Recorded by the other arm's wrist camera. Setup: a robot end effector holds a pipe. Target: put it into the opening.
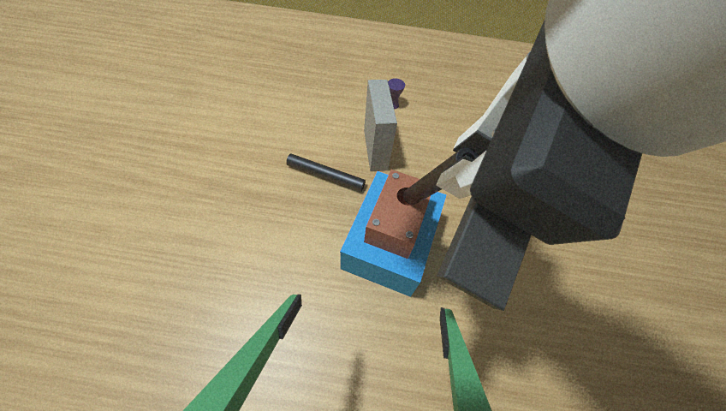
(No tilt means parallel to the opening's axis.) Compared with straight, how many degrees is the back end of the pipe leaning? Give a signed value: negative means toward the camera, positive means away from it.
-16°
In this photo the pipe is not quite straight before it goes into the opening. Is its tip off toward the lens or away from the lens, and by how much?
Away from the lens, 16°
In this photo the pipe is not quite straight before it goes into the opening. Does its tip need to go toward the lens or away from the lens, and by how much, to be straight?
Toward the lens, 16°
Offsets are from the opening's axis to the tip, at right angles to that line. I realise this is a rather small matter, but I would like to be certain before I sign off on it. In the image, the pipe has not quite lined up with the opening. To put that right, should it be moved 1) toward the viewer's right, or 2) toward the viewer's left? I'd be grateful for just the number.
2
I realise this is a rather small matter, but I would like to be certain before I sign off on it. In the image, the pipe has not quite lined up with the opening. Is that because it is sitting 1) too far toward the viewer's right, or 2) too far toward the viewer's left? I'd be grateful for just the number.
1
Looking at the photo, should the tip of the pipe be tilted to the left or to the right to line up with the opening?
To the right.
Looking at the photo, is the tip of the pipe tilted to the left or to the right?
To the left.
